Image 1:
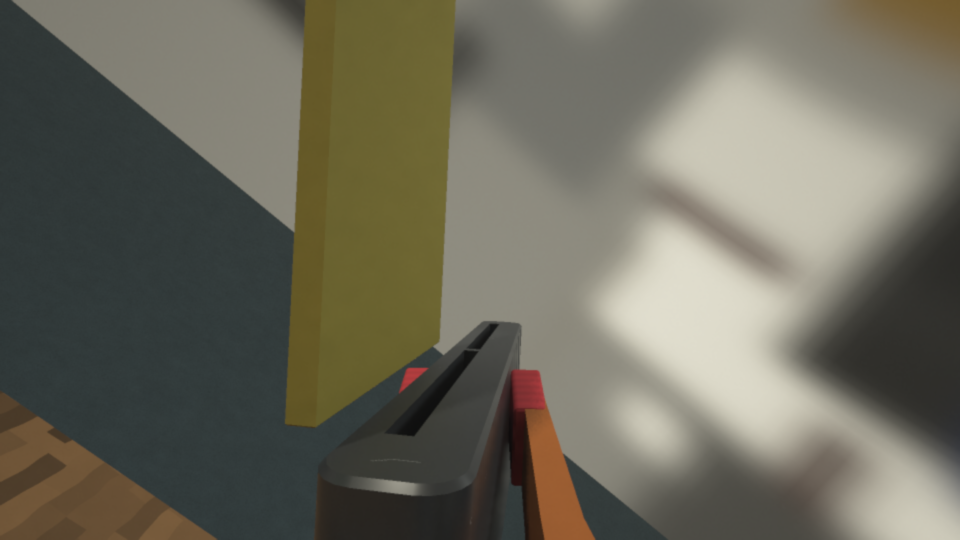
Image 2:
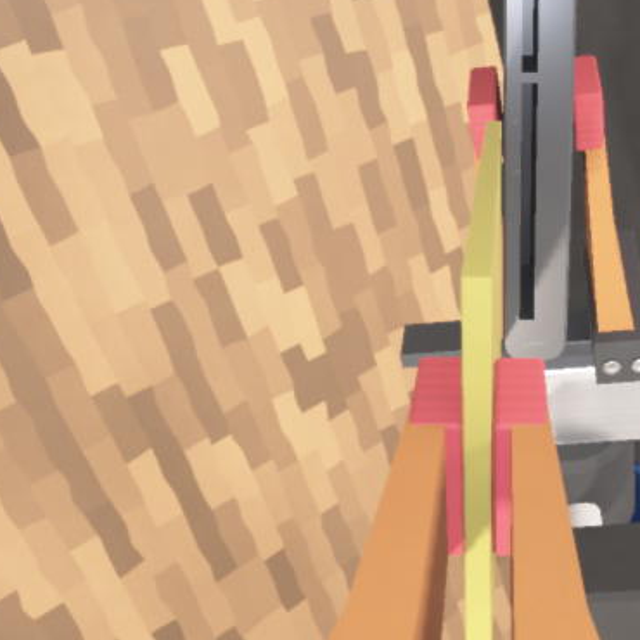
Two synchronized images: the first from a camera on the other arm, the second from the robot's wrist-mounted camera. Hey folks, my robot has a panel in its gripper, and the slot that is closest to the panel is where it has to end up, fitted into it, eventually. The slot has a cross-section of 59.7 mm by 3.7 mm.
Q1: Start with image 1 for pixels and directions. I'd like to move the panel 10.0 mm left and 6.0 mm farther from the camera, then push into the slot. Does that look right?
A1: No. That move goes the wrong way. Move the panel 10.0 mm right and 6.0 mm farther from the camera. Then guide it straight in.
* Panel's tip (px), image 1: x=391, y=368
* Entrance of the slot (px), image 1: x=448, y=377
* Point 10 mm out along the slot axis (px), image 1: x=451, y=323
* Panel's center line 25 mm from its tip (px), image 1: x=398, y=220
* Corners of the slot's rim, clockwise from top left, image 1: x=464, y=350, x=479, y=351, x=414, y=436, x=383, y=433
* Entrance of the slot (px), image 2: x=528, y=206
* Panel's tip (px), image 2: x=493, y=242
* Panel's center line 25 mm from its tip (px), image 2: x=491, y=282
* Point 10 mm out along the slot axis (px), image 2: x=529, y=219
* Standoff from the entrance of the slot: 2.8 mm
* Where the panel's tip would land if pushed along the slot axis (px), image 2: x=494, y=238
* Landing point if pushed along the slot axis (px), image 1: x=391, y=384
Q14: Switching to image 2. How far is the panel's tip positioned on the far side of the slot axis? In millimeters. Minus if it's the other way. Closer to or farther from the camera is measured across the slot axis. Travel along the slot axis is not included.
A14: 8.0
